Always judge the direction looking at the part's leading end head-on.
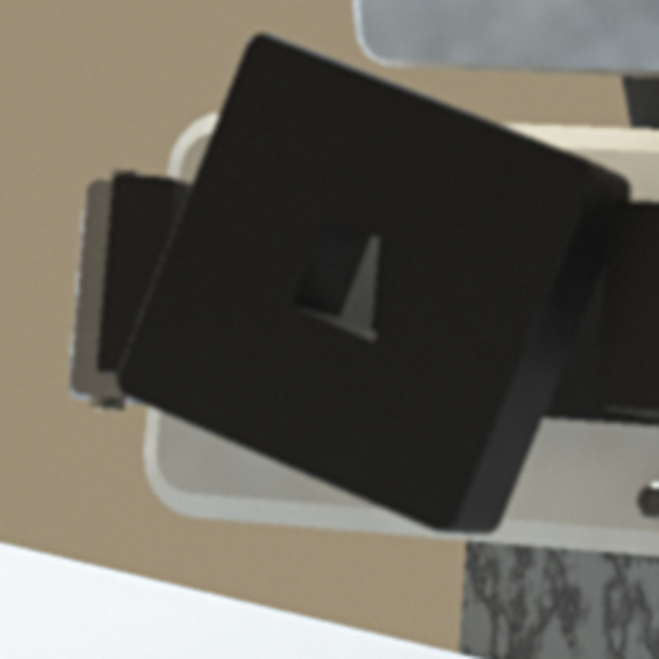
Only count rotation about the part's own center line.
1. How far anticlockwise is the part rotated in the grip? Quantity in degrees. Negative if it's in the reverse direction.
-18
